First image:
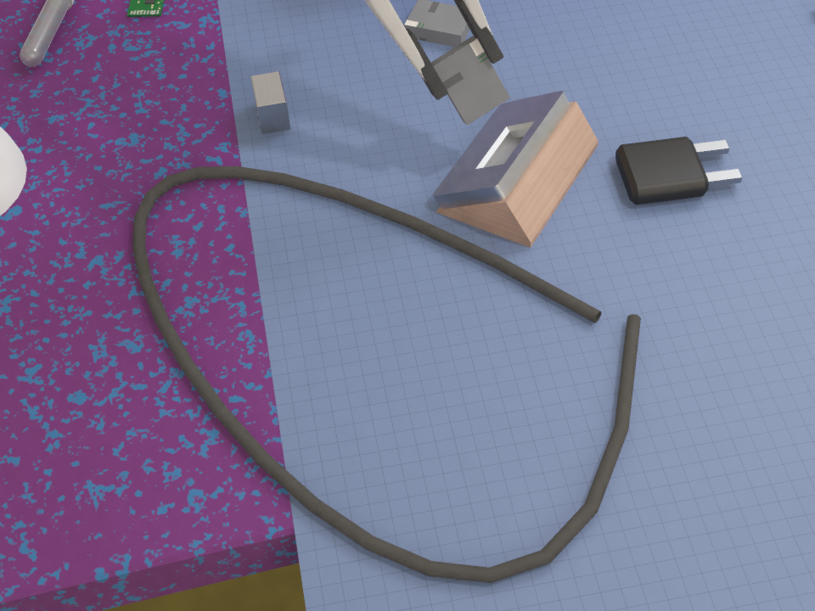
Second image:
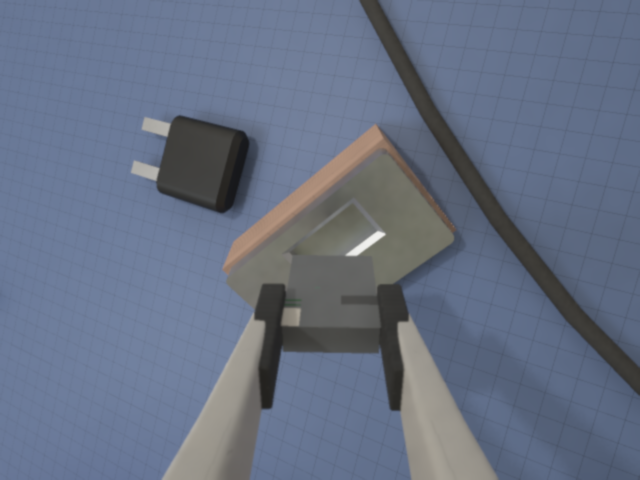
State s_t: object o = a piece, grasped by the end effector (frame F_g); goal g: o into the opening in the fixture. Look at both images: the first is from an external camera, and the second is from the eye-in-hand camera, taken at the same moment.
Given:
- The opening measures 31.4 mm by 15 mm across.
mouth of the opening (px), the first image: (505, 144)
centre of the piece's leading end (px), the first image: (486, 109)
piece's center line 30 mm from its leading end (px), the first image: (457, 59)
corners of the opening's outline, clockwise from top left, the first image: (507, 128), (529, 124), (502, 162), (480, 165)
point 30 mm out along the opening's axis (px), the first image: (476, 97)
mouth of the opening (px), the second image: (332, 244)
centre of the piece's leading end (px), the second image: (332, 266)
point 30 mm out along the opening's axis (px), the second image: (334, 286)
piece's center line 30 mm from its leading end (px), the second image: (330, 328)
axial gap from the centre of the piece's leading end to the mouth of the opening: 23 mm
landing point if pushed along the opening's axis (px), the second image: (331, 237)
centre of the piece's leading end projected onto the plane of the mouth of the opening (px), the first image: (508, 145)
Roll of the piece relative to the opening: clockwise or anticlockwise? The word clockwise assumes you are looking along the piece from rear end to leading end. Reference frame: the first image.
clockwise
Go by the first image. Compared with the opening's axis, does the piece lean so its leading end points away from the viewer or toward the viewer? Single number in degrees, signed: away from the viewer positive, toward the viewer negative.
-4
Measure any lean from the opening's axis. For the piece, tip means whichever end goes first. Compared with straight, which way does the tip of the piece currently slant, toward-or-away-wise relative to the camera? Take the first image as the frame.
Toward the camera
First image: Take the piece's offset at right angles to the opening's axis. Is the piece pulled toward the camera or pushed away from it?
pulled
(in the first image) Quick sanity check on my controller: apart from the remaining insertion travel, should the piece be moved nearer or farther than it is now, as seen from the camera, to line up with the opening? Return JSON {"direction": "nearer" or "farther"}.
{"direction": "farther"}
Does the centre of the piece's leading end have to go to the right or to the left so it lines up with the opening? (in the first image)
left
